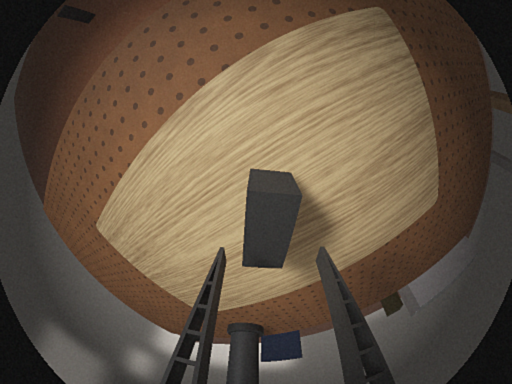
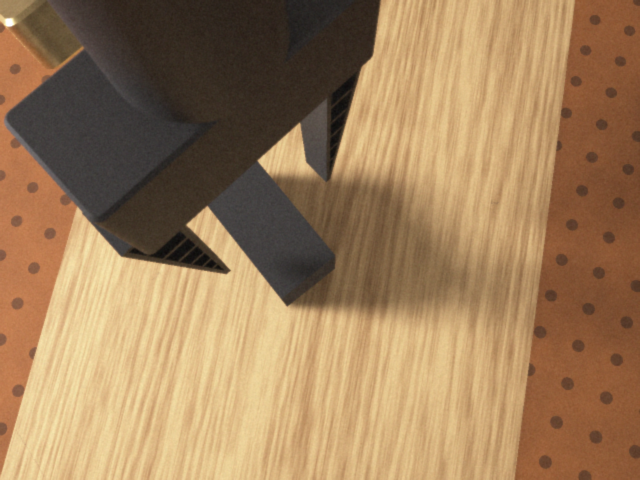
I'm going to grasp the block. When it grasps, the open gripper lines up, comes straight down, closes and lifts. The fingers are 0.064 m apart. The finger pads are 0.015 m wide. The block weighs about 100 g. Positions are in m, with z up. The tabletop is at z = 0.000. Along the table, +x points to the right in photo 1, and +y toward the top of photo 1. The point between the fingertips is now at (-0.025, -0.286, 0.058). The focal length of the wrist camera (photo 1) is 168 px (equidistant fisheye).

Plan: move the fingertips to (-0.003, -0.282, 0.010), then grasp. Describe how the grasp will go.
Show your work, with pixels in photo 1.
Open fingertips: (257, 211) and (325, 211)
Their height above the table: 0.010 m
Way in: a finger hits the block at (253, 228).
Answer: A finger hits the block on the way in.

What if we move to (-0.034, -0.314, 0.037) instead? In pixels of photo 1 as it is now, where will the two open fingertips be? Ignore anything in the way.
(222, 257) and (294, 258)

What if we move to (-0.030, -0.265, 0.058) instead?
(213, 231) and (317, 231)
